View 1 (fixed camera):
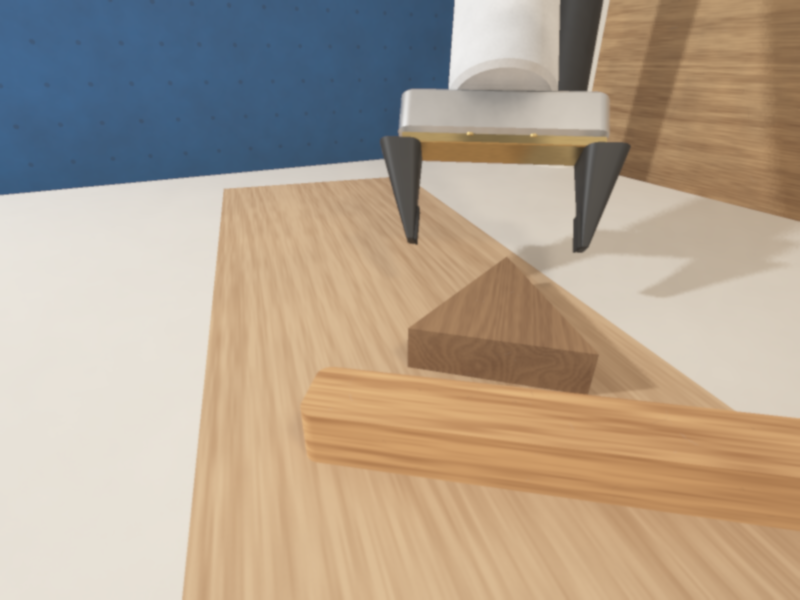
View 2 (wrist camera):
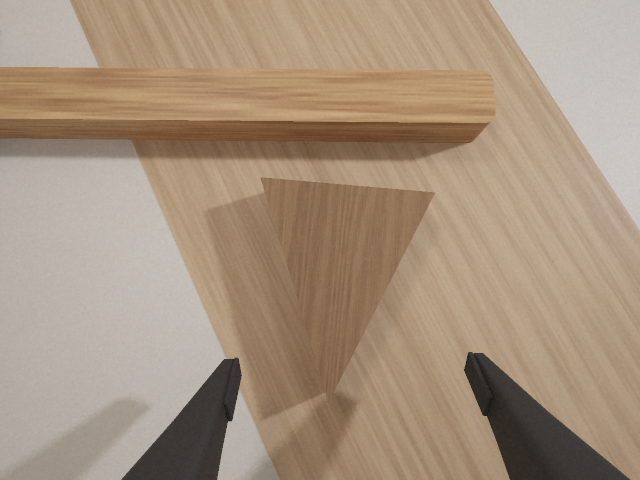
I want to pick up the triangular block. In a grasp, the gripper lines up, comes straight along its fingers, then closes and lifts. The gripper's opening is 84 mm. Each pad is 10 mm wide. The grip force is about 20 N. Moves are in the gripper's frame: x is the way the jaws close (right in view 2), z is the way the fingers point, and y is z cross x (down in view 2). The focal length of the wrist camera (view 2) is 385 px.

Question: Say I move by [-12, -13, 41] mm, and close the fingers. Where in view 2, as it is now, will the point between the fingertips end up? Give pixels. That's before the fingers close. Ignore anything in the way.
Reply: [319, 272]

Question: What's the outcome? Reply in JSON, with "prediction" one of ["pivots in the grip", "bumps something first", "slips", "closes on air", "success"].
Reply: {"prediction": "success"}

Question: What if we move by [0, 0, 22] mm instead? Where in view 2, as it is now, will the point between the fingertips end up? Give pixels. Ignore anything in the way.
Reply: [348, 322]

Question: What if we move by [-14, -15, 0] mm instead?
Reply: [313, 334]

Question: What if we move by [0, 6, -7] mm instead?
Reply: [354, 390]

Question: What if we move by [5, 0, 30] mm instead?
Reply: [358, 310]
